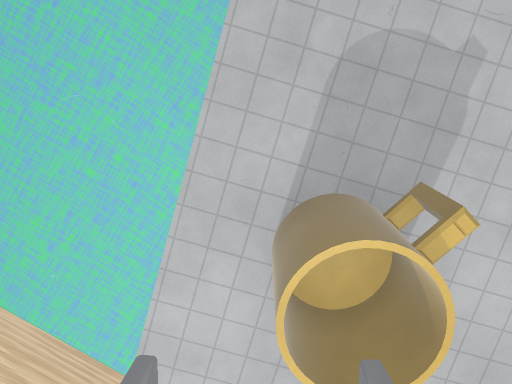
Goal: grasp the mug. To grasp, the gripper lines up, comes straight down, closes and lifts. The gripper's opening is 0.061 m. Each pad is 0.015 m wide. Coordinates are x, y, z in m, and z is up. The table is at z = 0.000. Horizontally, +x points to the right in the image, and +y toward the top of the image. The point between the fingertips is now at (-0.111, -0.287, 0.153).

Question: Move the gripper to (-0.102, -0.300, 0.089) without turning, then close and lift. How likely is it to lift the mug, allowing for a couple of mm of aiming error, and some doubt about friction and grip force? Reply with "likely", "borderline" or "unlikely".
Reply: borderline
